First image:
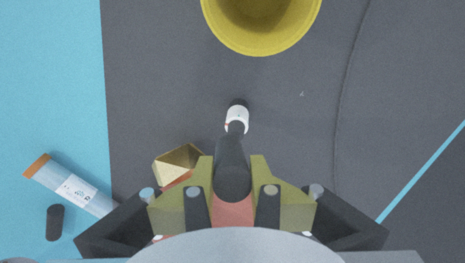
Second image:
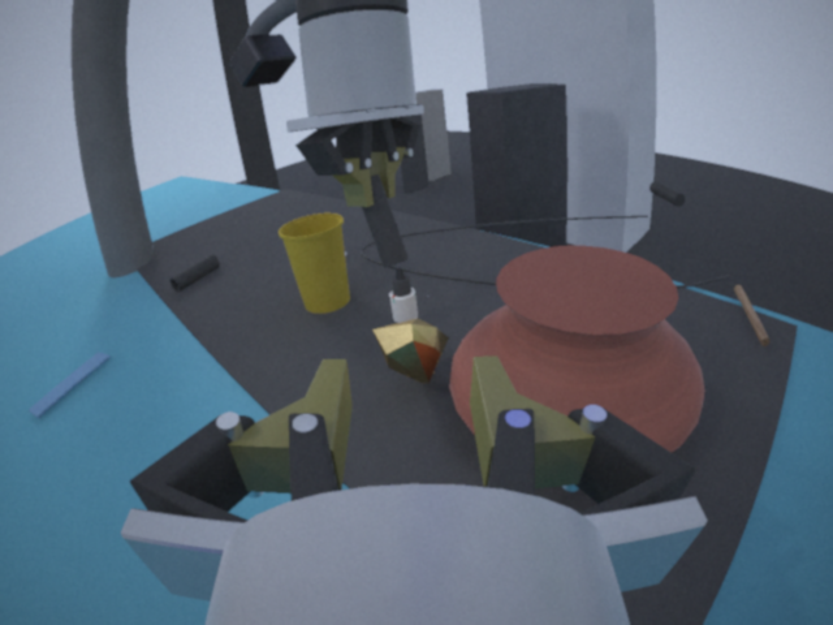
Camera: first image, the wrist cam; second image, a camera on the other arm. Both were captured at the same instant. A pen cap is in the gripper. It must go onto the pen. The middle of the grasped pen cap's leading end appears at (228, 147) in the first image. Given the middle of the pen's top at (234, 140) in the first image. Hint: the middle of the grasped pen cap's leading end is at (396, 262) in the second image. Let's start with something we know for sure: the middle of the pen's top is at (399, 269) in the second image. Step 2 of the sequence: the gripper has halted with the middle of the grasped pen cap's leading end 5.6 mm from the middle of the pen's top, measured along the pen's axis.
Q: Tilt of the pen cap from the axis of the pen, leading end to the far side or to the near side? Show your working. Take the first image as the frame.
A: If it were straight, the pen cap would be seen about 37° from end-on
It's seen about 16° from end-on
Its rear end leans 37 - 16 = 21° to the near side, so its leading end points to the far side
=> far side
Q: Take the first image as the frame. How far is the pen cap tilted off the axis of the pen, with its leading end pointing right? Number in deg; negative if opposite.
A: -4
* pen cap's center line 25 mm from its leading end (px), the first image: (230, 162)
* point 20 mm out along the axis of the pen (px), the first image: (232, 162)
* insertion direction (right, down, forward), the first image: [0.07, -0.54, 0.84]
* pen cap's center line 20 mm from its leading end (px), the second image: (384, 229)
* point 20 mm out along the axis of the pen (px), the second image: (394, 236)
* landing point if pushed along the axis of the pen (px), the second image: (397, 271)
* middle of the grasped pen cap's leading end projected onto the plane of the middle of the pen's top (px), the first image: (229, 141)
